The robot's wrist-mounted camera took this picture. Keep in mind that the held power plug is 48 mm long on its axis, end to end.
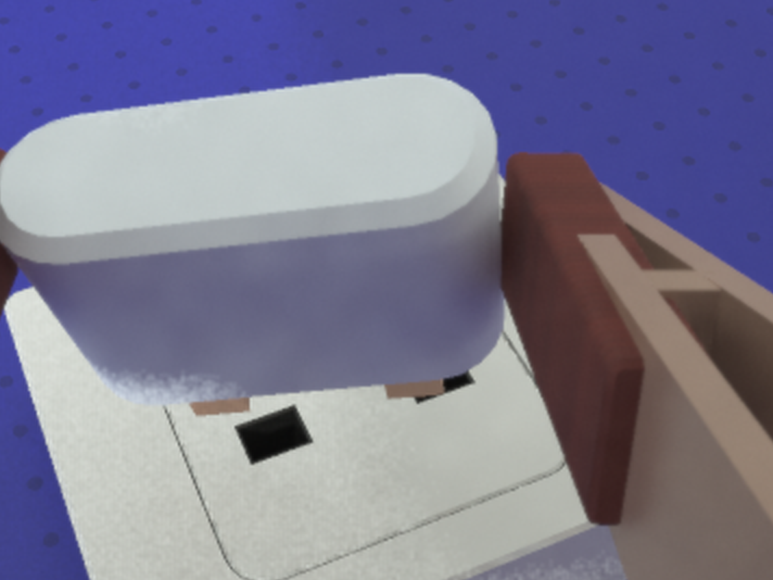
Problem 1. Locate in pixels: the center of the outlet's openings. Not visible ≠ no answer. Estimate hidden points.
(356, 404)

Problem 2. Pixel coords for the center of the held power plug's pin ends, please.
(318, 390)

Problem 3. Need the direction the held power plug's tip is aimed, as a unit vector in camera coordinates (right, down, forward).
[0.18, 0.52, 0.83]

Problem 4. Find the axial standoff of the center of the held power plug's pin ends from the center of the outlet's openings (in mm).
11

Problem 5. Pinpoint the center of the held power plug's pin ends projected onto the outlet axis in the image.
(358, 352)

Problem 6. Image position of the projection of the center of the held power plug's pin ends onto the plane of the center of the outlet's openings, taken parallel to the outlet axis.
(318, 442)

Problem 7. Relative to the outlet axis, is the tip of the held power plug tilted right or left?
right

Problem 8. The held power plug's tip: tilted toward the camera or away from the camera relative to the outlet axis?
away

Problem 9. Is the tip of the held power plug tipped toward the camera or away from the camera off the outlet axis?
away

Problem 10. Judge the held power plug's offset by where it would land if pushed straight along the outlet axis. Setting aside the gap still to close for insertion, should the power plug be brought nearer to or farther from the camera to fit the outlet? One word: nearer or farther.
farther

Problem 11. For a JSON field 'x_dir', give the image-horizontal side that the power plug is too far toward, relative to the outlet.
left

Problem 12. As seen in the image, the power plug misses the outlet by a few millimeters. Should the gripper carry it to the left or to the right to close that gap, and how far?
To the right, 4 mm

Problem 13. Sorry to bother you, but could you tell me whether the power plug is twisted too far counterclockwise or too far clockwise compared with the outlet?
Clockwise

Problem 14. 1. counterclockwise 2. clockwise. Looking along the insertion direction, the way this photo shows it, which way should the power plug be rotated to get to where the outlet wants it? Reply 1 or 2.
1
